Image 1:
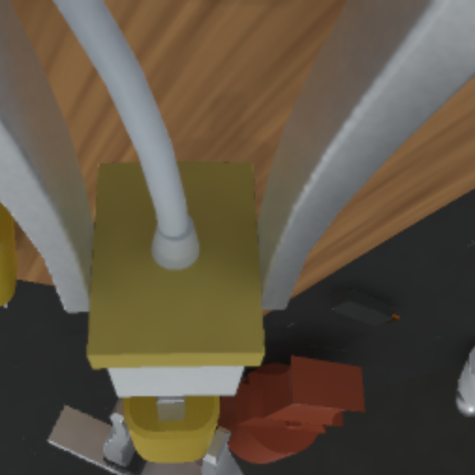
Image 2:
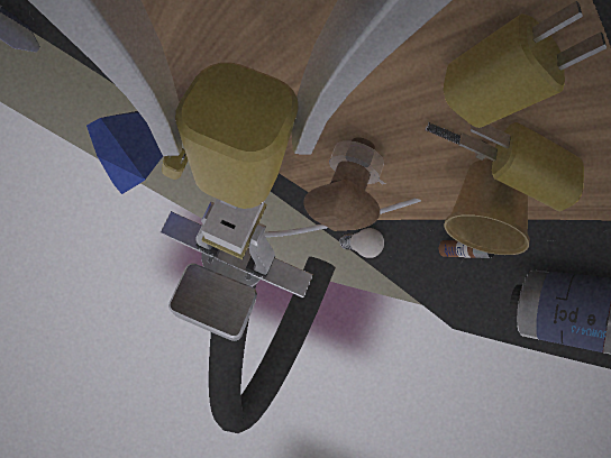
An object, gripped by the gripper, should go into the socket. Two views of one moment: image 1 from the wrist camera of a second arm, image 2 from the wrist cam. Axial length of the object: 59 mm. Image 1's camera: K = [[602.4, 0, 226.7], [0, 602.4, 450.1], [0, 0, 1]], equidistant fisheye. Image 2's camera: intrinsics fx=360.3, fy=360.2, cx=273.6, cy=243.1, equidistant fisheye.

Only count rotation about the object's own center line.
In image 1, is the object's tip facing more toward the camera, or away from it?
Toward

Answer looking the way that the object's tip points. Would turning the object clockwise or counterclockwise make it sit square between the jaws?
Counterclockwise
